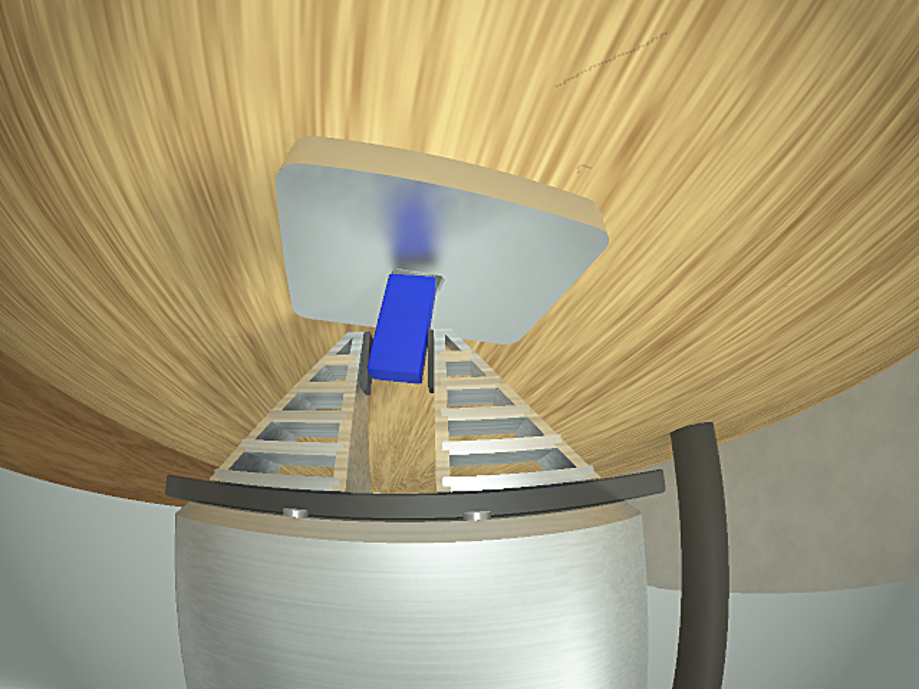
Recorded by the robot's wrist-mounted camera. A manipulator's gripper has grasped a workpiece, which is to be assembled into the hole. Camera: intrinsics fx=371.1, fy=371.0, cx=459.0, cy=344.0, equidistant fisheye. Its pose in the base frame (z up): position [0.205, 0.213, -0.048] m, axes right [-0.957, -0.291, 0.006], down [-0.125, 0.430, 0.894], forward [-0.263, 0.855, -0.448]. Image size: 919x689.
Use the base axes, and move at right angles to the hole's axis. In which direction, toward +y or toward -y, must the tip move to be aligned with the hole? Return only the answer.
+y

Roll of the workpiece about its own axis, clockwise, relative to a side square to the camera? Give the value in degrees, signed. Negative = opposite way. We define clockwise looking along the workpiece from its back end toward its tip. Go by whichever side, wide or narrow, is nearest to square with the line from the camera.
-12.1

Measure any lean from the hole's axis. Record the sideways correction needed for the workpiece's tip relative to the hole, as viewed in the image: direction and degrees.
Left, 5.9°

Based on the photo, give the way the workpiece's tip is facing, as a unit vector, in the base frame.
[-0.10, 0.00, -0.99]

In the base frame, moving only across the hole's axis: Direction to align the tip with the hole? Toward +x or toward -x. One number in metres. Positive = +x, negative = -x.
-0.0017

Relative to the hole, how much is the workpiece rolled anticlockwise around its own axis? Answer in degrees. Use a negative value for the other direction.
16.1

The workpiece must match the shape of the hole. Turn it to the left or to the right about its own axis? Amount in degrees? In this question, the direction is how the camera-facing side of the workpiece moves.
Right, 16.1°

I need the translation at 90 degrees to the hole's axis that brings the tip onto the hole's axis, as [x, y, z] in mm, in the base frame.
[-1.7, 4.6, 0.0]

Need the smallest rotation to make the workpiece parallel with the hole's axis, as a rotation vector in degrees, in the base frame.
[0, -6, 0]

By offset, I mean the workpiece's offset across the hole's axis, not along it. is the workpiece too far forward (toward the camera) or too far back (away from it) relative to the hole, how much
too far forward, 4.8 mm

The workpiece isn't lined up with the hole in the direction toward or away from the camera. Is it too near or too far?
Too near

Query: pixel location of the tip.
(413, 282)

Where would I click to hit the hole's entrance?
(416, 281)

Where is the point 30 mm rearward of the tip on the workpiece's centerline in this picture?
(395, 373)

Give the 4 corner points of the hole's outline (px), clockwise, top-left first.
(394, 269), (443, 277), (436, 292), (390, 285)

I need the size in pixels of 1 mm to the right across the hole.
3.1

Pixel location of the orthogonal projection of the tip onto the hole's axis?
(415, 291)

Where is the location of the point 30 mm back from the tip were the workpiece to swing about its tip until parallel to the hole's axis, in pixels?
(406, 375)

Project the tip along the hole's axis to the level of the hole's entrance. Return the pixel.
(413, 272)
